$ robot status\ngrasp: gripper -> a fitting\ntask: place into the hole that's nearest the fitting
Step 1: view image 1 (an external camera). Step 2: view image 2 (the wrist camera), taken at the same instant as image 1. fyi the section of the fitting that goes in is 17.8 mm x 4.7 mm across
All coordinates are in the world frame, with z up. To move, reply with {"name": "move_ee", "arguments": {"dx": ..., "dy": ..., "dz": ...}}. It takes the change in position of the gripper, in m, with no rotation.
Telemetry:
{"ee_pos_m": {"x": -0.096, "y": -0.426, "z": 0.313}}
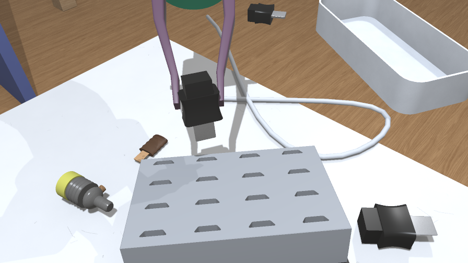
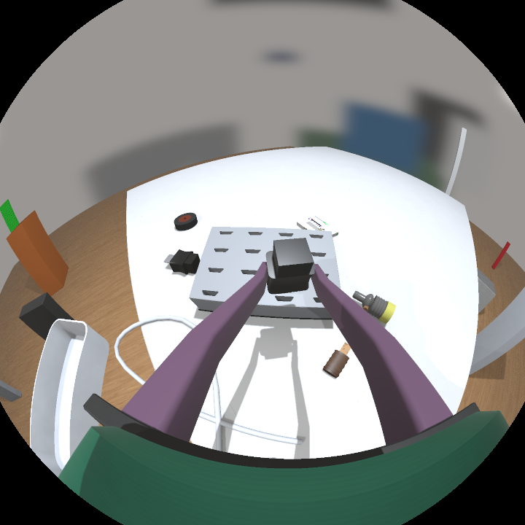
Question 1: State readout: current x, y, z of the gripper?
{"x": -0.096, "y": -0.426, "z": 0.313}
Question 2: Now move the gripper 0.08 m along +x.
{"name": "move_ee", "arguments": {"dx": 0.080, "dy": 0.000, "dz": 0.000}}
